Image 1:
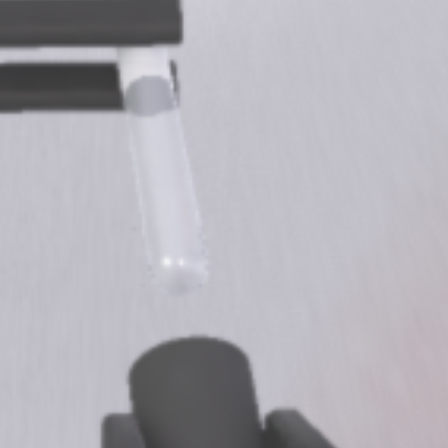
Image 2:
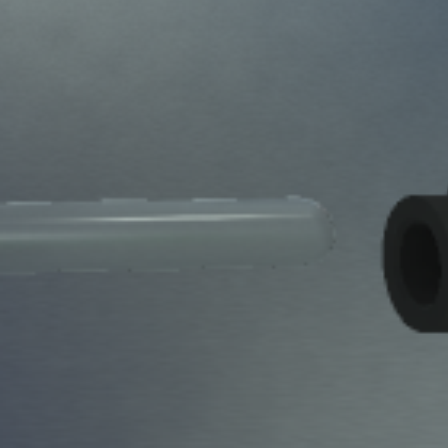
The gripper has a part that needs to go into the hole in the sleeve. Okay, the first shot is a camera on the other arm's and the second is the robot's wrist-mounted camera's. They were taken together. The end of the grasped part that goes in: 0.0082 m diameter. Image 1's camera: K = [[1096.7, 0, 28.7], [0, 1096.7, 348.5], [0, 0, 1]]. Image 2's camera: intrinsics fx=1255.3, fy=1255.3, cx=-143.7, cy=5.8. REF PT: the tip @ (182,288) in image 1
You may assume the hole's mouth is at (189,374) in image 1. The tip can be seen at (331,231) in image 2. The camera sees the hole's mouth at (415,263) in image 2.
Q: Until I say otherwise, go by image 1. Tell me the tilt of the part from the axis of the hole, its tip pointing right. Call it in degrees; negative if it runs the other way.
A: 1
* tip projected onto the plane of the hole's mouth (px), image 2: (424,232)
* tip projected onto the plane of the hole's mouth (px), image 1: (192,354)
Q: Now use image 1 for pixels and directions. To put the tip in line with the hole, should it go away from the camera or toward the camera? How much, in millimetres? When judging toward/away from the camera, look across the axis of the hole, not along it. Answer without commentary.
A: away, 4 mm
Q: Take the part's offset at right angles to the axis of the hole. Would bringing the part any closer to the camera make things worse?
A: Yes
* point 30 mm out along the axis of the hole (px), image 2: (176,260)
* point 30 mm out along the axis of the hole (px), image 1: (167,217)
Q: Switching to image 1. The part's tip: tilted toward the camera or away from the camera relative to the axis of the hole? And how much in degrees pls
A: toward, 1 deg
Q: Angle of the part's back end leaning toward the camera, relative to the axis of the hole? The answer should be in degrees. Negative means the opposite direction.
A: -1
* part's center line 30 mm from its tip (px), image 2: (87,236)
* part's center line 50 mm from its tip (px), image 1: (144,70)
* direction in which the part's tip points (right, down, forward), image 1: [0.04, 0.76, -0.64]
